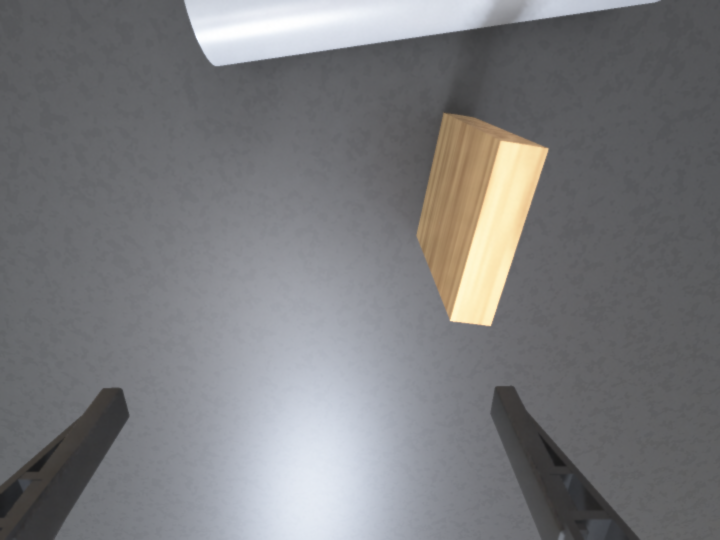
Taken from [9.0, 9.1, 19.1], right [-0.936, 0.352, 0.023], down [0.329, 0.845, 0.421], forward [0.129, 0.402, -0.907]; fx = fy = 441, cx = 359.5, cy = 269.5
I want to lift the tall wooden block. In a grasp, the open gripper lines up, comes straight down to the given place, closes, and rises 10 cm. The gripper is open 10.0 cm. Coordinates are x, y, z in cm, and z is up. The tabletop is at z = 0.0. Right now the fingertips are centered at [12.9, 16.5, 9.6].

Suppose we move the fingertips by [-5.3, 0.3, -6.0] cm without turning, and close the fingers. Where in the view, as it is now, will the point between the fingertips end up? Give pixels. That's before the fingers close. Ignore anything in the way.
[454, 259]

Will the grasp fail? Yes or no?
No

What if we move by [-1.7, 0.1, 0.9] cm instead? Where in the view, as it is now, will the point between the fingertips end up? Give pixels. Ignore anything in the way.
[372, 407]

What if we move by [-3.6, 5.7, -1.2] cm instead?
[478, 465]

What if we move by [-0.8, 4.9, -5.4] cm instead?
[385, 391]

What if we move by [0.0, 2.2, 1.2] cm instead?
[340, 490]
